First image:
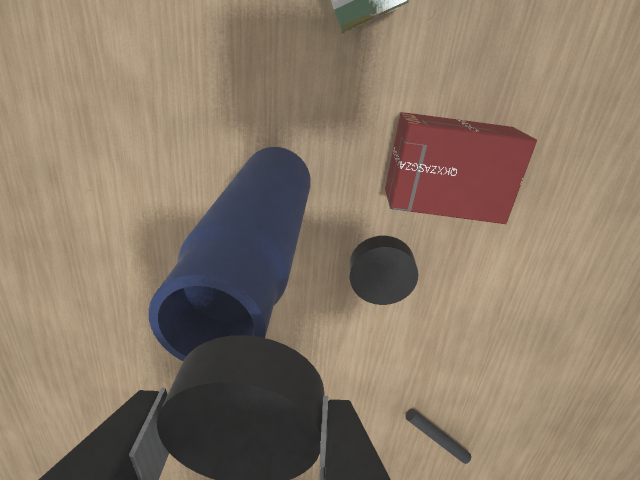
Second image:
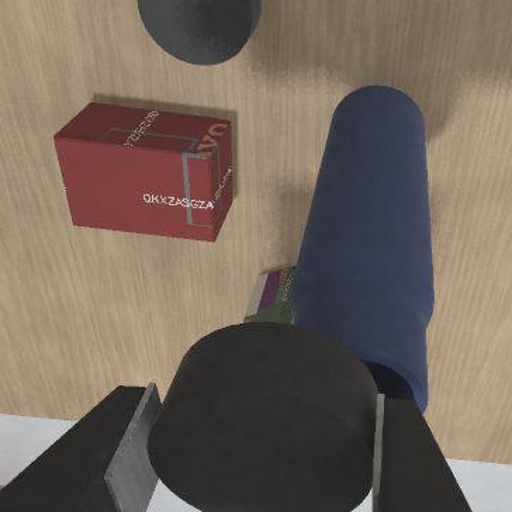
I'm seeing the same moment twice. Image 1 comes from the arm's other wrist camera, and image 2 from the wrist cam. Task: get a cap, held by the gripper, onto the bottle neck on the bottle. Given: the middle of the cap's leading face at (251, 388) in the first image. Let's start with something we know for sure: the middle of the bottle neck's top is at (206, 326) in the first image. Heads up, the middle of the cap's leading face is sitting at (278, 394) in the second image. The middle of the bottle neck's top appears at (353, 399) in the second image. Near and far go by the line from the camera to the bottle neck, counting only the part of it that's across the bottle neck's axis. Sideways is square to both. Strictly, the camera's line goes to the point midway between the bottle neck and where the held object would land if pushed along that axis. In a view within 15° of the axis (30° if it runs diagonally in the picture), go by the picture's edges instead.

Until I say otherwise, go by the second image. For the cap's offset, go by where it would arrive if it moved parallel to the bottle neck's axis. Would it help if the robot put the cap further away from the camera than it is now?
Yes

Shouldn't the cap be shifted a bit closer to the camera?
No

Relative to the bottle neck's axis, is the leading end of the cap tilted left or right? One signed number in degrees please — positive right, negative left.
1

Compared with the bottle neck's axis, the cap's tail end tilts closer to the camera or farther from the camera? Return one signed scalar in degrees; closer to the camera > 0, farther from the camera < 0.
3

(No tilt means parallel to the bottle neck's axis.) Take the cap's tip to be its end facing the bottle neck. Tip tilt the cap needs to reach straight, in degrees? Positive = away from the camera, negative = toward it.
-3°
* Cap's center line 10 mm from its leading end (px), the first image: (241, 428)
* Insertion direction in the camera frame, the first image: [0.06, -0.45, 0.89]
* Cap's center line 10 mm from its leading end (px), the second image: (264, 451)
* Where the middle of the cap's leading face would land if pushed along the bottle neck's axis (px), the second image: (286, 357)
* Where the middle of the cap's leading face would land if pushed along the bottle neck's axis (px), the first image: (258, 364)
